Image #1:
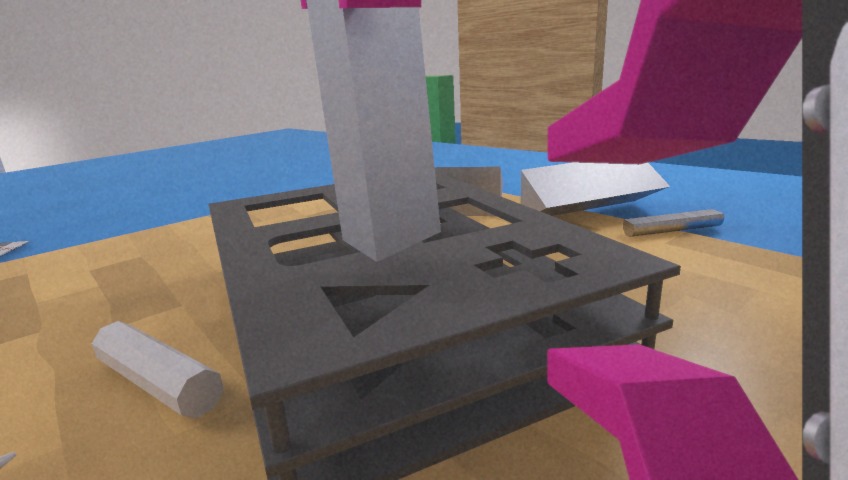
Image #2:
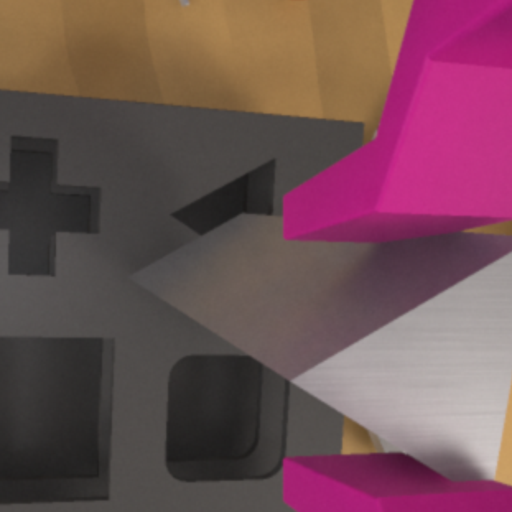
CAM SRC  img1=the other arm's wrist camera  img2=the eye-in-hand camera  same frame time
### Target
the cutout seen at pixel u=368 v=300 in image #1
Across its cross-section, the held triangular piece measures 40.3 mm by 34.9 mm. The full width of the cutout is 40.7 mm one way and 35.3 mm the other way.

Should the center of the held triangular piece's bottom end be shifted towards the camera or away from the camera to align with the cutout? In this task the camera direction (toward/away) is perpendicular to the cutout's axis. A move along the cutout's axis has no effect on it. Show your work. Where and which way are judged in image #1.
Image #1: tip at (387, 243), cutout at (368, 300)
Image #2: tip at (201, 278), cutout at (238, 218)
Let g be the gap along the axis, d the offset away from image #1's camera, and s the offset to the right in image #1
s ≈ 8.7 mm
In image #1 it looks 20.7 mm out along the axis: 0.89 g + 0.45 d - 0.01 s = 20.7
In image #2 it looks 15.7 mm across the axis (down is positive): 0.85 d - 0.52 s = 15.7
Solving: g = 11.3 mm, d = 23.8 mm
So: Towards
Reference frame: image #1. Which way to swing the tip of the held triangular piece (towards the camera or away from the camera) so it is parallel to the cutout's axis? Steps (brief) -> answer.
If it were straight, the held triangular piece would be seen about 70° from end-on
It's seen about 76° from end-on
Its rear end leans 76 - 70 = 6° away from the camera, so its tip points towards the camera
So: Away
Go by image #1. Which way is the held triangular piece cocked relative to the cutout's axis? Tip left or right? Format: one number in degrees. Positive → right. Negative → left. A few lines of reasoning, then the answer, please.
Tip at (387, 243)
50 mm back along its center line: (369, 108)
If it were straight, that would be at (375, 108)
The difference has a component of 5.3 px left
At about 2.86 px/mm, that's 5.3 / 2.86 = 1.9 mm
Its rear end leans asin(1.9 / 50) = 2° that way, so its tip points right
So: 2
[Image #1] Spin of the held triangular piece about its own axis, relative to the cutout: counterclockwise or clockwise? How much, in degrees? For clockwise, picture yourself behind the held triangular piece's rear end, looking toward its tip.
1° counterclockwise
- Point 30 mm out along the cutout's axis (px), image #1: (359, 217)
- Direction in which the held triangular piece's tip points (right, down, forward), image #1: [0.10, 0.96, 0.25]
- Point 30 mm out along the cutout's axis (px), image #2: (279, 210)
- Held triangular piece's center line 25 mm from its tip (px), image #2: (230, 290)
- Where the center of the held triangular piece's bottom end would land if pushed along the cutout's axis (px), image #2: (190, 277)
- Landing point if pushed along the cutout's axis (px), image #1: (389, 270)
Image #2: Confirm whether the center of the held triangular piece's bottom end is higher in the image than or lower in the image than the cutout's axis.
Lower
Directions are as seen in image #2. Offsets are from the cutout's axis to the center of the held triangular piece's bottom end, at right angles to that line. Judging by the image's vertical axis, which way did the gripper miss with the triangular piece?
Down
